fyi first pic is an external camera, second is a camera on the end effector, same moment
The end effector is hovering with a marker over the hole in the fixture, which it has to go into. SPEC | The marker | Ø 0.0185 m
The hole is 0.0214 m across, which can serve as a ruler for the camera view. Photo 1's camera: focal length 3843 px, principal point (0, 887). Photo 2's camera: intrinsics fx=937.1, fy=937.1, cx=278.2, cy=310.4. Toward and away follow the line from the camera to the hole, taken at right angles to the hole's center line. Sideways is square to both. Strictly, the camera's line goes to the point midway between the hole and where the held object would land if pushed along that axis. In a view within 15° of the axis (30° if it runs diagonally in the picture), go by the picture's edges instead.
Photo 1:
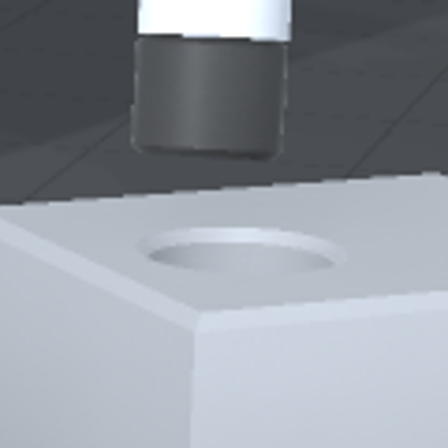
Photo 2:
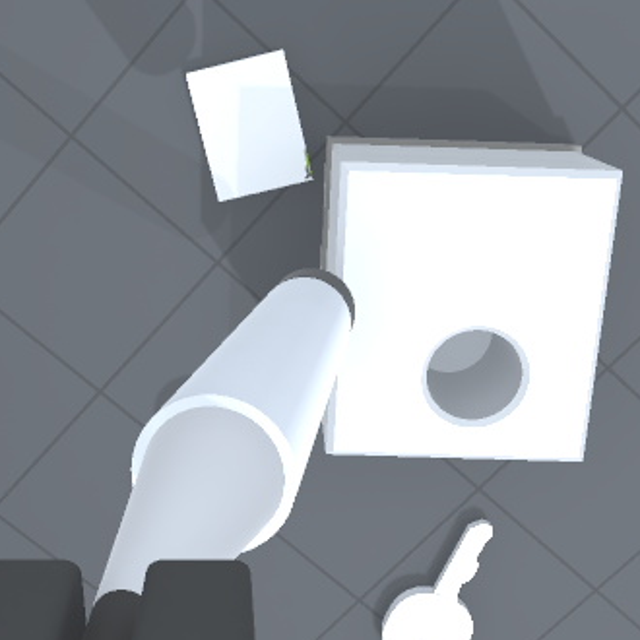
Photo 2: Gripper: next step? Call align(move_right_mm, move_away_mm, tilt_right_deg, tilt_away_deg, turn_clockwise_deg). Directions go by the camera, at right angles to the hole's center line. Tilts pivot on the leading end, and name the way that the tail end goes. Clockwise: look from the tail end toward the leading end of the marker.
align(28.1, 28.5, 5, 9, 0)
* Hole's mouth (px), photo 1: (241, 250)
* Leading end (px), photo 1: (205, 156)
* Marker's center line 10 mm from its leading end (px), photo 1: (210, 73)
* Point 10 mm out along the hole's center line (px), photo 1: (245, 162)
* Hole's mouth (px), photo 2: (475, 377)
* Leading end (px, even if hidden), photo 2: (312, 310)
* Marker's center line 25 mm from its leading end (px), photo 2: (298, 334)
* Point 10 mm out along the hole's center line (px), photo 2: (485, 394)
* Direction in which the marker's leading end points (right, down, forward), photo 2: [0.14, -0.18, 0.97]
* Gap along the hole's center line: 2.8 mm
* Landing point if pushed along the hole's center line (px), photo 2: (312, 306)
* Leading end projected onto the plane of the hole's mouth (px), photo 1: (204, 178)
